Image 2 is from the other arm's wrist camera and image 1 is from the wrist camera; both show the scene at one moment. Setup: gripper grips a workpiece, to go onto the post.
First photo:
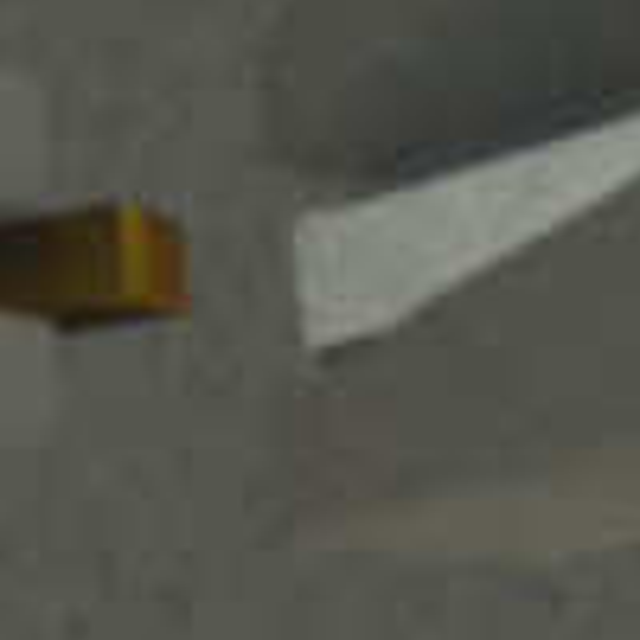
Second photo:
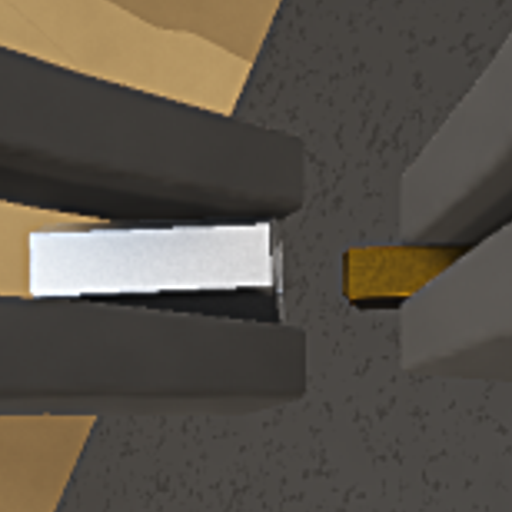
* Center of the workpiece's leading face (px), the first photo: (362, 302)
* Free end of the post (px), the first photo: (165, 256)
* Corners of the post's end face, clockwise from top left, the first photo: (139, 205), (187, 224), (190, 304), (143, 288)
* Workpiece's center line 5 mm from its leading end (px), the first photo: (423, 284)
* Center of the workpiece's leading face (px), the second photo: (278, 272)
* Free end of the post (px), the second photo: (346, 279)
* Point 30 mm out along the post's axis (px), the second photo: (114, 285)
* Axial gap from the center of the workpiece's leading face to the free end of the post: 10 mm
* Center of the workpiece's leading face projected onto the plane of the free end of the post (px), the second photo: (356, 270)
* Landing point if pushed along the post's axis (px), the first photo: (228, 324)

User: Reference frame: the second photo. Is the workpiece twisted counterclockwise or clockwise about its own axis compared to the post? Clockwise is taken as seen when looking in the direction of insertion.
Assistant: Clockwise

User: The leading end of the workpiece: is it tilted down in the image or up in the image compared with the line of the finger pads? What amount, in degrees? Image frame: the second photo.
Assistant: 3 degrees up

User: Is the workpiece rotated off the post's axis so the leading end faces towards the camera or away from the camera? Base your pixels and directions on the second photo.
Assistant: Away

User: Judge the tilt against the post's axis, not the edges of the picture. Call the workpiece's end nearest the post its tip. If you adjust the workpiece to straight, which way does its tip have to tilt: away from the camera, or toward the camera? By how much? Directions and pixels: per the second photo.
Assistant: Toward the camera, 8 degrees

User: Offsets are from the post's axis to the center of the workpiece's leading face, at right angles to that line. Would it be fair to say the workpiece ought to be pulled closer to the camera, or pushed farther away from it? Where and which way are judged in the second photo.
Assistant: pulled

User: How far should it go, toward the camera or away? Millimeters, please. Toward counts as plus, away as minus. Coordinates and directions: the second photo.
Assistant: +8 mm

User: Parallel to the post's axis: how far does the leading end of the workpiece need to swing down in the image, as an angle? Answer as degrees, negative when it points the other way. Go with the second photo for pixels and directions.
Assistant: 1

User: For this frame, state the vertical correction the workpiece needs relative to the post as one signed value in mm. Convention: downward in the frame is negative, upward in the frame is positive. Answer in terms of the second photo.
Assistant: -1 mm

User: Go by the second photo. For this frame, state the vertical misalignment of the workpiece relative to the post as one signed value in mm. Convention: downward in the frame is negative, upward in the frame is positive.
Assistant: +1 mm
